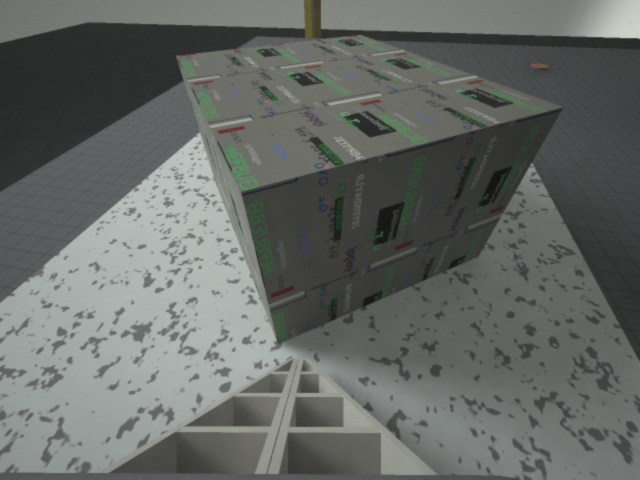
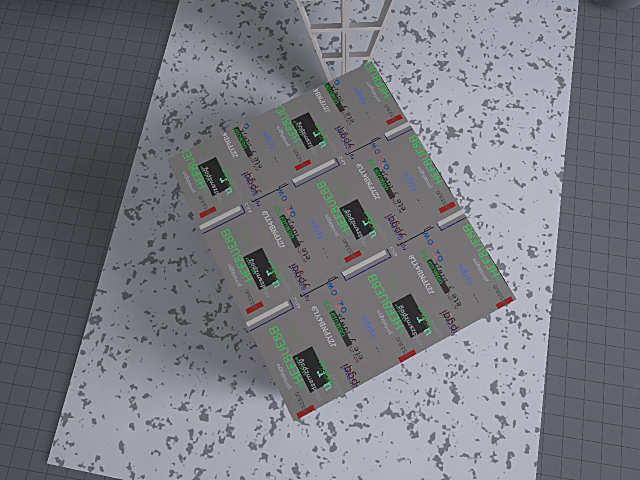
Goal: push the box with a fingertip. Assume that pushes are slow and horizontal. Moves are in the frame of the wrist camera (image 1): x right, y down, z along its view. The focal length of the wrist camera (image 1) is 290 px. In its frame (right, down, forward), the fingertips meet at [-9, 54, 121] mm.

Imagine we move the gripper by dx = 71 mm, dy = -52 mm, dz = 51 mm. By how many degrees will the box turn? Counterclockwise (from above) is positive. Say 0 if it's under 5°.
14

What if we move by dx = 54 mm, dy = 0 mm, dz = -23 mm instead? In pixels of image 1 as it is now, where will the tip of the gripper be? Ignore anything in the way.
[453, 398]

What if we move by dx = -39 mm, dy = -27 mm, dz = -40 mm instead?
[146, 337]

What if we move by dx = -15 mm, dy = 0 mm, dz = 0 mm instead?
[264, 368]
